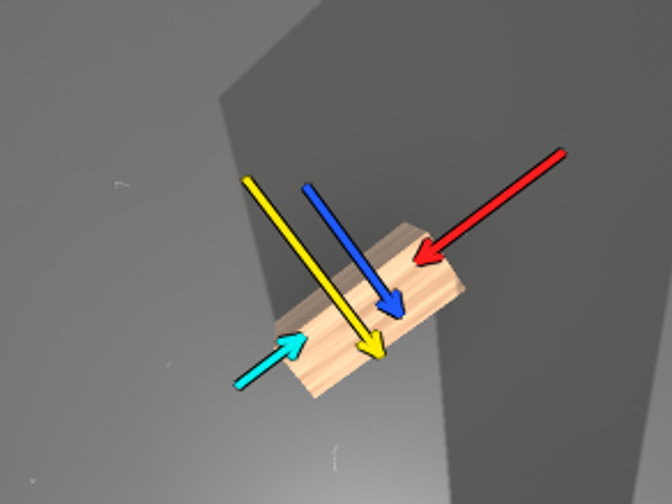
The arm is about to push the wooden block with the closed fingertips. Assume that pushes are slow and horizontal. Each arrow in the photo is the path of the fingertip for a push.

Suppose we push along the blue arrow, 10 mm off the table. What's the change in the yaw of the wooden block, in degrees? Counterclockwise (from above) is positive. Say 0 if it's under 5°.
-39
